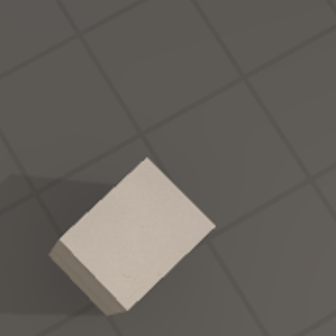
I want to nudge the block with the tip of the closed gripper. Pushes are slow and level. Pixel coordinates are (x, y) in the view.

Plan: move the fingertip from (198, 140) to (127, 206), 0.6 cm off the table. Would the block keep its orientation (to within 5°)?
No
